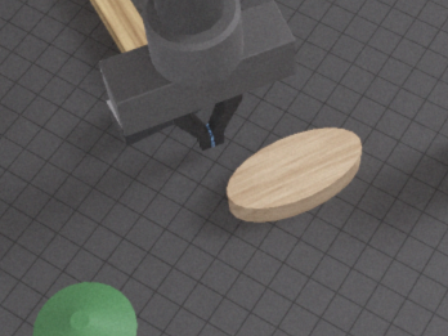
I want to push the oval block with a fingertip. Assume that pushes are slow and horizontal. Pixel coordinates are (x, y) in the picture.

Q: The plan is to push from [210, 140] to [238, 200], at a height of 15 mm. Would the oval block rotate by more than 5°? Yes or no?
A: Yes
